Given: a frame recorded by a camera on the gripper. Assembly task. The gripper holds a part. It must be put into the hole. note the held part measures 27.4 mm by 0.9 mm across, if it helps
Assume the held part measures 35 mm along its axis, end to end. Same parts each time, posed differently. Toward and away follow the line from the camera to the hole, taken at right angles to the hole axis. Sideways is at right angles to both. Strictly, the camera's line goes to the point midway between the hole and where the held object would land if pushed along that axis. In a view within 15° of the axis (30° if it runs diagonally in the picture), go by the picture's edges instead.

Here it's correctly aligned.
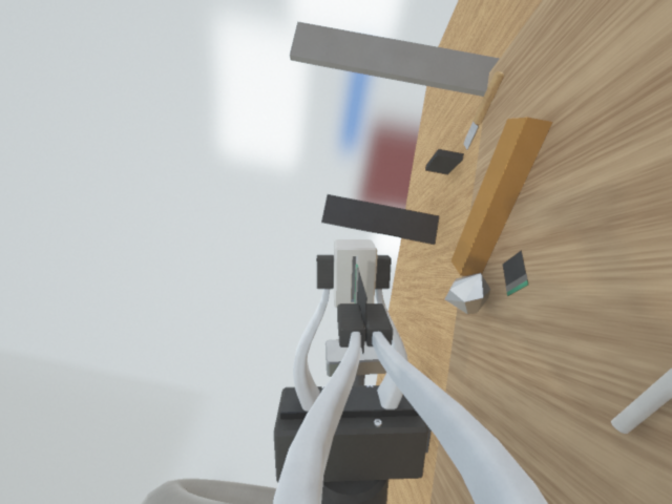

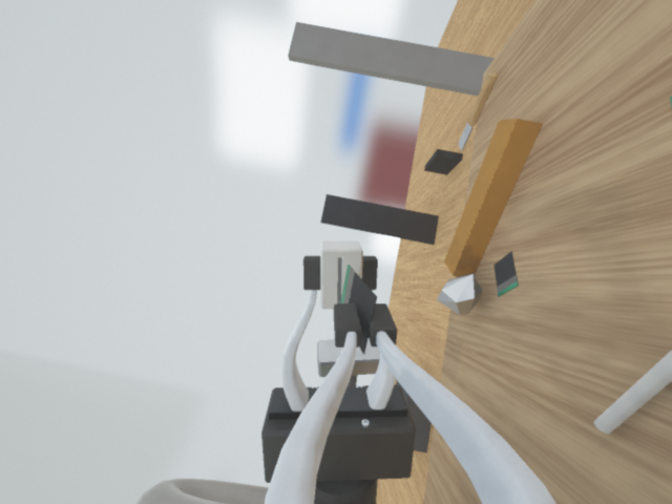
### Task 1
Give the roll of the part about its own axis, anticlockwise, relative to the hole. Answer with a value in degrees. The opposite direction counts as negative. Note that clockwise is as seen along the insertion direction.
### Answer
-8

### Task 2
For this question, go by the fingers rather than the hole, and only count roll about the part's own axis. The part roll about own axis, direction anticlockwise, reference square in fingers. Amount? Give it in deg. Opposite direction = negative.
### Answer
-9

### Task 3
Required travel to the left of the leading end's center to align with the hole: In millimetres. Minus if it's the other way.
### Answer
+2

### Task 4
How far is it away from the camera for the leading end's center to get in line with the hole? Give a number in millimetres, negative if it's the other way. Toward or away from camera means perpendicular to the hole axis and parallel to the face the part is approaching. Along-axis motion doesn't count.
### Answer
+1

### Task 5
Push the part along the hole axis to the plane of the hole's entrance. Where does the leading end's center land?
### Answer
(342, 279)

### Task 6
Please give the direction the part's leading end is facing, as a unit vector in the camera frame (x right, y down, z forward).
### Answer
[-0.28, -0.33, 0.90]

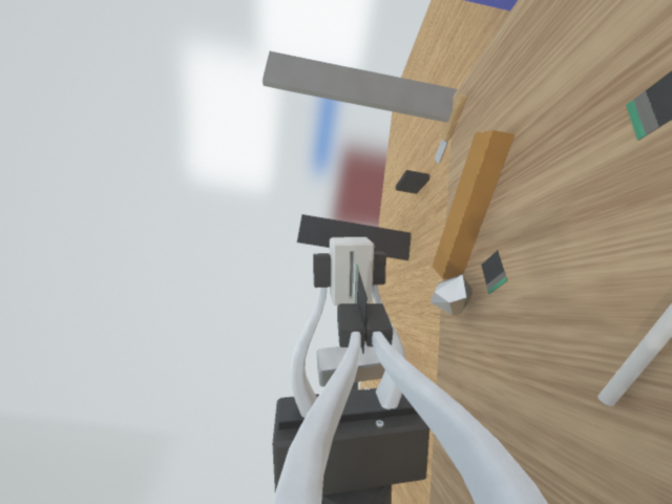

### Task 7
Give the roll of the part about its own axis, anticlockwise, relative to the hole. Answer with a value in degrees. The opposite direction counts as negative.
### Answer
0

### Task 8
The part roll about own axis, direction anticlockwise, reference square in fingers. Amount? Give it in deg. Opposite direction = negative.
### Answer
0

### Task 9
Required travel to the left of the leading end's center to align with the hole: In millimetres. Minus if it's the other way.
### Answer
-1

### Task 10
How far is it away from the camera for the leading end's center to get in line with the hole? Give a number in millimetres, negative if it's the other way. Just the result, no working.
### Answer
-2

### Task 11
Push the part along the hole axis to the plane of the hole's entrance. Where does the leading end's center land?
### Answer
(351, 279)

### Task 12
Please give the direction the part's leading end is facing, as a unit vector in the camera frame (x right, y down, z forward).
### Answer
[-0.04, -0.34, 0.94]

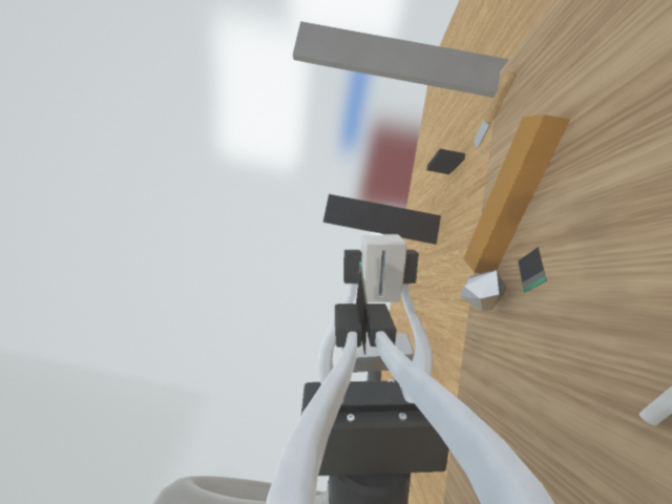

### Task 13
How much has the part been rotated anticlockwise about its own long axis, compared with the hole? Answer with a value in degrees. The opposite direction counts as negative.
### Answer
+10

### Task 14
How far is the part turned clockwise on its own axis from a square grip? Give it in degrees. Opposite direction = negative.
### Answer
-11

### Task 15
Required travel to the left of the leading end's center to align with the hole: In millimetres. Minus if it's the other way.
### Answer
-11

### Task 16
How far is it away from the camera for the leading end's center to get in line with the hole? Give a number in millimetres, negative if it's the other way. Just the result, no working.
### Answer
+5

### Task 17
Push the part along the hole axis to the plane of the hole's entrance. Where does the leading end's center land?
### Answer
(361, 274)

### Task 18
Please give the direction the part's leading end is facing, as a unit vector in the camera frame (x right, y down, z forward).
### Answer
[0.13, -0.45, 0.89]

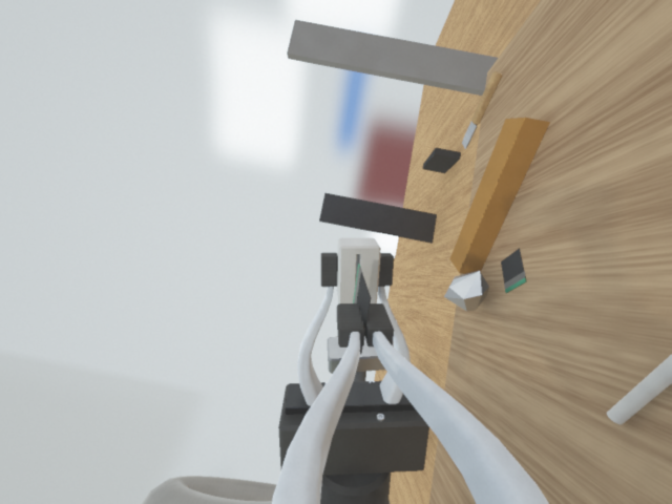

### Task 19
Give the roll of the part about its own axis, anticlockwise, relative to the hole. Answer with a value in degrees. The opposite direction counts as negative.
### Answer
-5

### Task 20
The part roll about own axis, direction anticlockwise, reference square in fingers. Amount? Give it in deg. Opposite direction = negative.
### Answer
-5

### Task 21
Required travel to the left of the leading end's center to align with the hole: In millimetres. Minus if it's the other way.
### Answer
-3

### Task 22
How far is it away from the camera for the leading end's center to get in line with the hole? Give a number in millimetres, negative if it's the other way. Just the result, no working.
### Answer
+1

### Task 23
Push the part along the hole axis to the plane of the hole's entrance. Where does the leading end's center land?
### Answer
(352, 277)

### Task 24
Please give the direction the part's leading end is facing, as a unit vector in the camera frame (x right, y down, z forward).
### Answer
[-0.05, -0.34, 0.94]

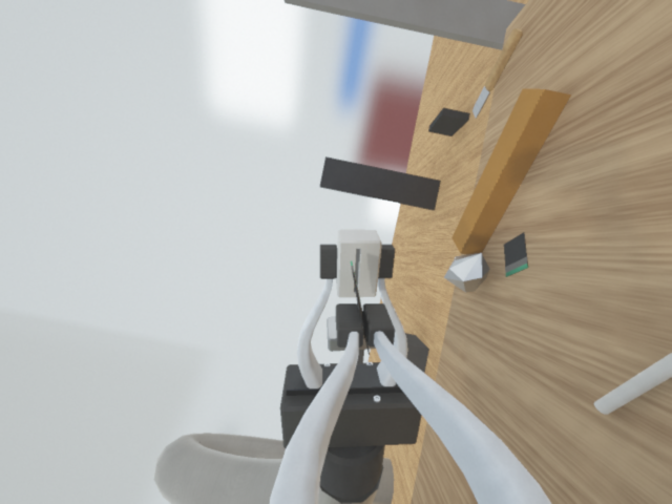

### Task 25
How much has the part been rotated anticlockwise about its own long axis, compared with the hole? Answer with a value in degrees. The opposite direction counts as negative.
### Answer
+13

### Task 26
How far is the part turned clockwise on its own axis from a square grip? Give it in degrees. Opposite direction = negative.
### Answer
-13

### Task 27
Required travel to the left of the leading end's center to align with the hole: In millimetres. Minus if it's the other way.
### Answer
-2

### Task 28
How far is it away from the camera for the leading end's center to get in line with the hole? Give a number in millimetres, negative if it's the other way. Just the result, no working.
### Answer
+1

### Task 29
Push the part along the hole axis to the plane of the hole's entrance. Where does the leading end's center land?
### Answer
(353, 270)

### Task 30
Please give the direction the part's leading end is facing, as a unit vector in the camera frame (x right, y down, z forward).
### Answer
[-0.04, -0.51, 0.86]

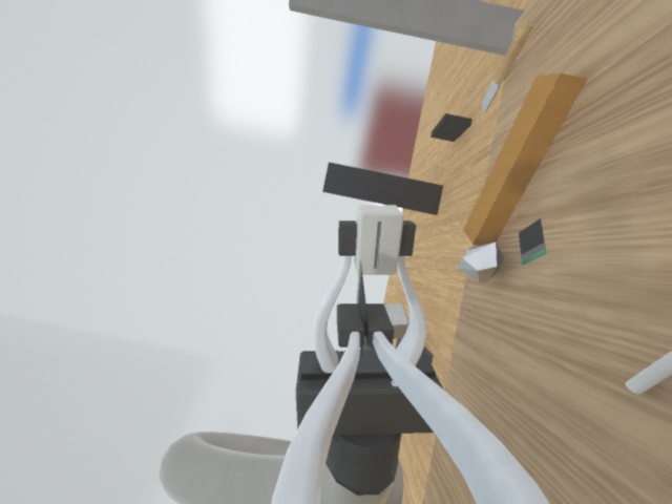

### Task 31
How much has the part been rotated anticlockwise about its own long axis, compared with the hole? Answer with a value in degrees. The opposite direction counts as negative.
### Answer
0

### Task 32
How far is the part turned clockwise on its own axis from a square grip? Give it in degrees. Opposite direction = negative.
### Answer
0

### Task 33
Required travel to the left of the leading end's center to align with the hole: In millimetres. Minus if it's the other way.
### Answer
-15

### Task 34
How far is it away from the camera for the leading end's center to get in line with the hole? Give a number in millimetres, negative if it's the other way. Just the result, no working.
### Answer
-9

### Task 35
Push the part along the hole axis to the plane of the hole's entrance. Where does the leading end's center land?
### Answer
(355, 267)

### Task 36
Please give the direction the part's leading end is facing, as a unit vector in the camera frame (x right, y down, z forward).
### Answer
[0.01, -0.53, 0.85]

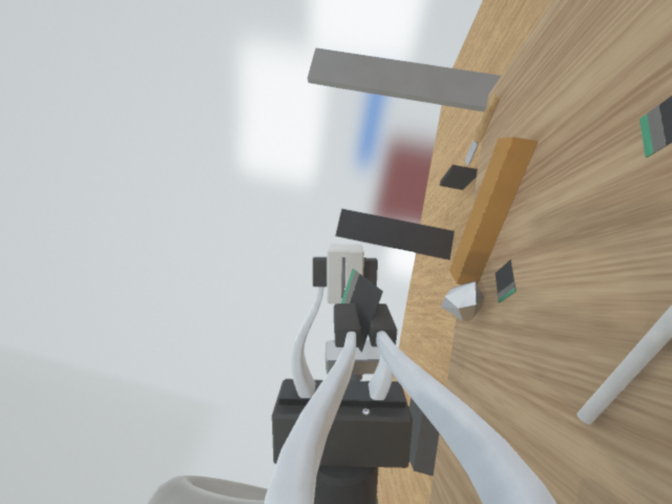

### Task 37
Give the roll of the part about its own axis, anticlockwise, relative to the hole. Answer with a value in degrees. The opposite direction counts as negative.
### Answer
-18

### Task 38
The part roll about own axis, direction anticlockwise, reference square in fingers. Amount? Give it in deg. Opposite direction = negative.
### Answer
-18

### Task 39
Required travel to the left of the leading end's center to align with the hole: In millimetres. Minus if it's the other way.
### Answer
+1

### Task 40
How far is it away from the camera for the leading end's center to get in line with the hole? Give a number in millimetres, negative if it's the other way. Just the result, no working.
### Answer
+5

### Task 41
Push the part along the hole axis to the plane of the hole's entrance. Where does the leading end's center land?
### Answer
(344, 271)

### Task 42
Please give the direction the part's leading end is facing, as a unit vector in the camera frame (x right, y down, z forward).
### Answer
[-0.29, -0.20, 0.94]
